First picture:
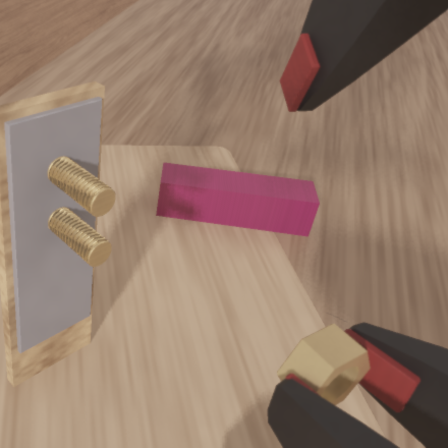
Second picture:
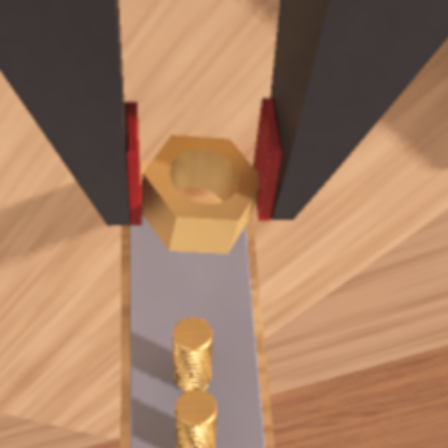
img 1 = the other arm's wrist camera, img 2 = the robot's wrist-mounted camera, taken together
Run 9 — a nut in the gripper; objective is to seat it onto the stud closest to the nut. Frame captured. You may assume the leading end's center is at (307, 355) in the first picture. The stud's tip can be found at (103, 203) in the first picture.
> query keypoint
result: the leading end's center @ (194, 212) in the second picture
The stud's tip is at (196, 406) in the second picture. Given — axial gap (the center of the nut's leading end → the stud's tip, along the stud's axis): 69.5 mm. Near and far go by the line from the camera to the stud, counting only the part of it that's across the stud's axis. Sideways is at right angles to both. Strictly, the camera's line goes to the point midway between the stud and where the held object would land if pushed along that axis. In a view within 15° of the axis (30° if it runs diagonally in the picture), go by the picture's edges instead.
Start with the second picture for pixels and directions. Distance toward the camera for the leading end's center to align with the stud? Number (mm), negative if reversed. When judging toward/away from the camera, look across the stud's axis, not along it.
0.3

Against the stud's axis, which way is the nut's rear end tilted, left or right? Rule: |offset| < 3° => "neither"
right

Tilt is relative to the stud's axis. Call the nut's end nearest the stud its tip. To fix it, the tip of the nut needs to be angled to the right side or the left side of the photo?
It needs to be angled to the right side.

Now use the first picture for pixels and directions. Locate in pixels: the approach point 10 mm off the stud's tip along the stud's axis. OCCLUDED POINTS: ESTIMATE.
(125, 219)

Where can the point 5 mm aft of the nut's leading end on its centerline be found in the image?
(325, 373)

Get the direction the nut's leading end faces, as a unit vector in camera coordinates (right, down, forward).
[-0.48, -0.51, 0.72]

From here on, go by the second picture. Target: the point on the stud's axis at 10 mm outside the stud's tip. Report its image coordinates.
(196, 386)

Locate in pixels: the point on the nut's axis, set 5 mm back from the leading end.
(200, 191)

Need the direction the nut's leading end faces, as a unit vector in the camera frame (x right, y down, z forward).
[-0.15, 0.49, 0.86]

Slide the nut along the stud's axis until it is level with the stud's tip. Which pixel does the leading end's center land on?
(193, 405)

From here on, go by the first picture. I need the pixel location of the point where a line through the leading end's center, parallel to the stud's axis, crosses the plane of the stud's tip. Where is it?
(105, 203)
